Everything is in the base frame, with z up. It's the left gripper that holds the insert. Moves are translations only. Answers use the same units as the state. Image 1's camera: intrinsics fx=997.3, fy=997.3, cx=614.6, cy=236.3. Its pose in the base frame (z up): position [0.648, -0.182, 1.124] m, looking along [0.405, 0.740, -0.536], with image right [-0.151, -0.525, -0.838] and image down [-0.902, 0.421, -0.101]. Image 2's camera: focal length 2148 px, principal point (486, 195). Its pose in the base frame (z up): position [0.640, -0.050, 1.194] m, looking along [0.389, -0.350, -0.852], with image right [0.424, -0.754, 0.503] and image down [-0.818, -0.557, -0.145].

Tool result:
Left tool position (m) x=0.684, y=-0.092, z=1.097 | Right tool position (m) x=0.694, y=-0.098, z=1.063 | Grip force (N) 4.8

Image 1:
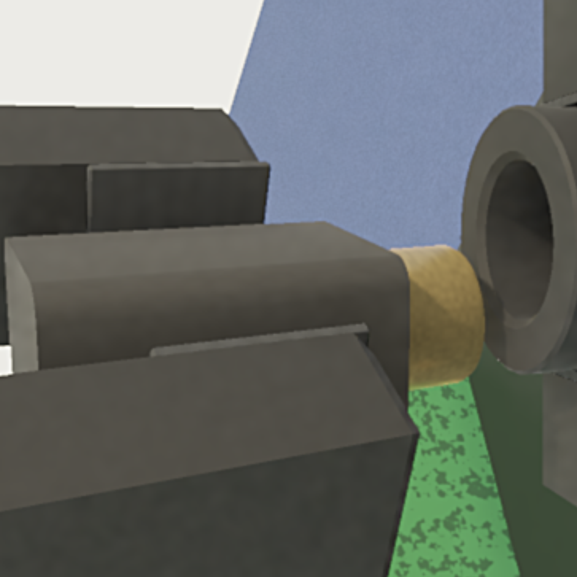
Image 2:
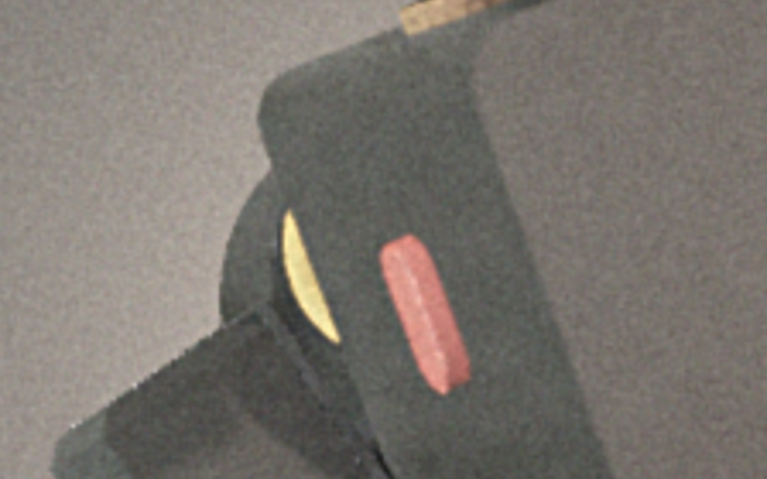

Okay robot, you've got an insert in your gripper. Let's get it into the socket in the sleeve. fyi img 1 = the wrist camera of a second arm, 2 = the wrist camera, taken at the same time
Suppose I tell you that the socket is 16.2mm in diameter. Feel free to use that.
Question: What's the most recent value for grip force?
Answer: 4.8 N

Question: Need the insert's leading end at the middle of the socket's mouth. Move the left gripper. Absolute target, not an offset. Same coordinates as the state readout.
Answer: x=0.688, y=-0.102, z=1.095
